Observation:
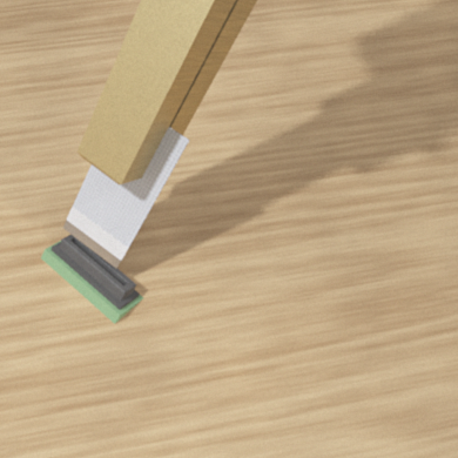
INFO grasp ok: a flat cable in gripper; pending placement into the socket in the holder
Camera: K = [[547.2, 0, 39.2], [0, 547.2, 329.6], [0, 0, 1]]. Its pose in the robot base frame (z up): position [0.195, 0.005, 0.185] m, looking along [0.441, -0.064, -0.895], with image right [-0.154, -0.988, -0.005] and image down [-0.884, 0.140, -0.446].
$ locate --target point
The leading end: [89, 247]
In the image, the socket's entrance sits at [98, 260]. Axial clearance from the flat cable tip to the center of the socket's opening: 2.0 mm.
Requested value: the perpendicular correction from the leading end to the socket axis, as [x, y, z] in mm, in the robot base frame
[-5.1, -3.1, 0.1]

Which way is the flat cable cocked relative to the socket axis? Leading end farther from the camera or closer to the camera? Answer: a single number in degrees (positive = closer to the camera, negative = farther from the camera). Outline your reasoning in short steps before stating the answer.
If it were straight, the flat cable would be seen about 49° from end-on
It's seen about 59° from end-on
Its back end leans 59 - 49 = 10° farther from the camera, so its leading end points closer to the camera
=> 10

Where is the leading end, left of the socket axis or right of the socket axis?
left

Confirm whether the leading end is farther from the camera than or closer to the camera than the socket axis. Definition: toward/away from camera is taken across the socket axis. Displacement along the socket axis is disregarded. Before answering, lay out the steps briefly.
Leading end at [89, 247], socket at [98, 260]
Gap along the axis ≈ 2.0 mm
Pushed straight in, it lands at [88, 251]
Its miss has a component of 5.3 px farther from the camera
Scale that way ≈ 1.75 px/mm
Offset = 5.3 / 1.75 = 3.0 mm
=> farther

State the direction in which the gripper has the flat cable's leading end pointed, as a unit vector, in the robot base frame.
[-0.27, 0.38, -0.88]

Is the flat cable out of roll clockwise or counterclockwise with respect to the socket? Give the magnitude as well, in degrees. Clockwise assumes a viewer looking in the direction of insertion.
counterclockwise, 5°

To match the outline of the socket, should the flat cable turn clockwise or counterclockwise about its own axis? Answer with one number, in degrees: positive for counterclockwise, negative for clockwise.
-5

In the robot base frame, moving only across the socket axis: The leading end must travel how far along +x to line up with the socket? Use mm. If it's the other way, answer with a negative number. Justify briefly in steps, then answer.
Move right ≈ 5.1 mm, along [-0.48, -0.87, -0.13]
Move farther from the camera ≈ -3.0 mm, along [0.86, -0.44, -0.25]
x: 5.1 × -0.48 + -3.0 × 0.86 = -5.0 mm
=> -5.0

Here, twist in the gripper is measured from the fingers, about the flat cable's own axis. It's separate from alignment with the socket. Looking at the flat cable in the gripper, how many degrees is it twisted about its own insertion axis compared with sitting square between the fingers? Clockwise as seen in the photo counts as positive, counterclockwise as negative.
-4°

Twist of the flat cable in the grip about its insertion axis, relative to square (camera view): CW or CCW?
CCW

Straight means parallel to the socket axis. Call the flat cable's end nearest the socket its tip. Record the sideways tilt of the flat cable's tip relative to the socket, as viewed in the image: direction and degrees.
Left, 5°

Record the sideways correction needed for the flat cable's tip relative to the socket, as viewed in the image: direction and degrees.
Right, 5°
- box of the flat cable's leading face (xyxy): [63, 227, 117, 268]
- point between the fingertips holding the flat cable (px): [119, 165]
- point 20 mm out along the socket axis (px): [114, 221]
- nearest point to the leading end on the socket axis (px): [100, 257]
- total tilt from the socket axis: 12°
